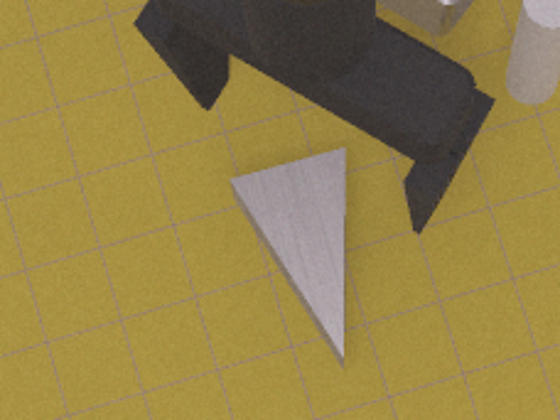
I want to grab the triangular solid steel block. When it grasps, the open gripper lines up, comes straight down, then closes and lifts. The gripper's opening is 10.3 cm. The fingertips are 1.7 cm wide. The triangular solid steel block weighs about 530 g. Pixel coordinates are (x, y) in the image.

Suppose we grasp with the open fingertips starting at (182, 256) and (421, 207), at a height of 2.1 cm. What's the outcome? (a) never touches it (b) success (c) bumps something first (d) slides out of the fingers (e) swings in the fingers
b
